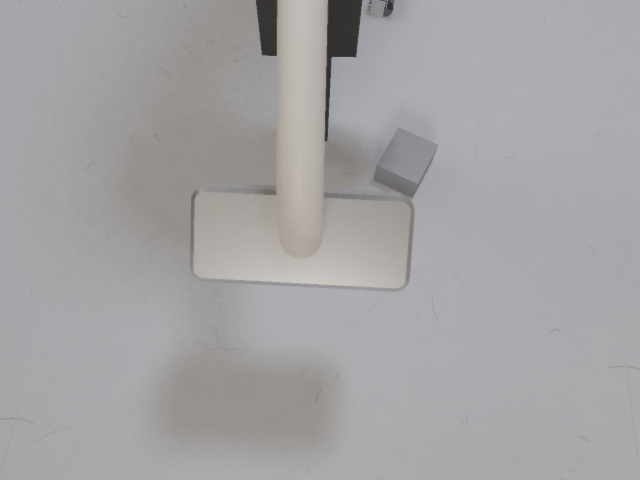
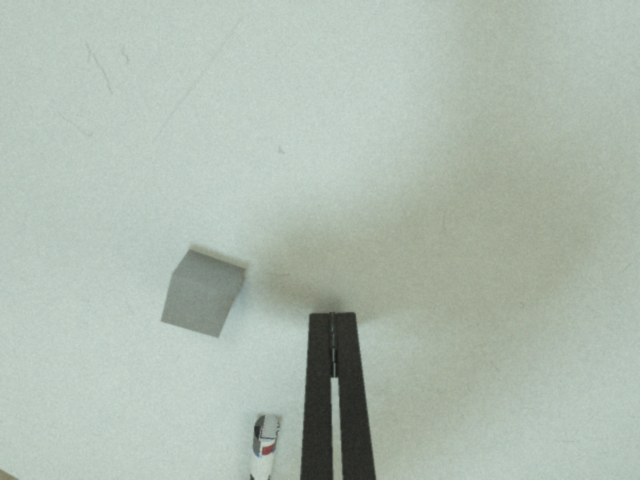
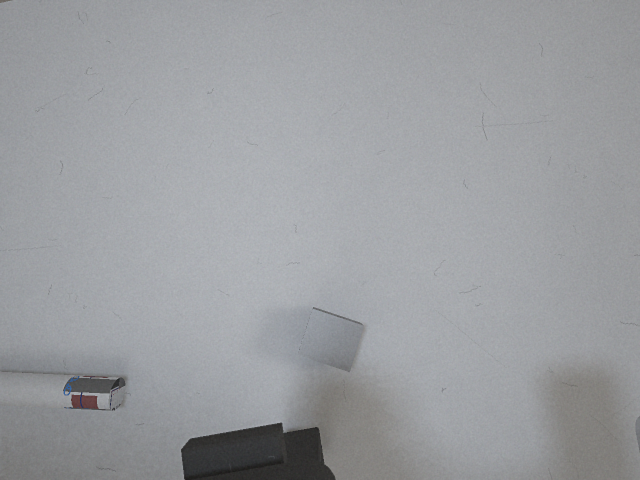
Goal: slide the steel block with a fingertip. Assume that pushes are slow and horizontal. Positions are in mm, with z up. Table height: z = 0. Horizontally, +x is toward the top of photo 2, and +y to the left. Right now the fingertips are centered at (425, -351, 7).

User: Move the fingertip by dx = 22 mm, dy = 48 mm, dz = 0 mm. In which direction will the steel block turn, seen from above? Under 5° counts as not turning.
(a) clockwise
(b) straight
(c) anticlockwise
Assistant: c

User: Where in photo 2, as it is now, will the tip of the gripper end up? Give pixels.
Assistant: (219, 290)
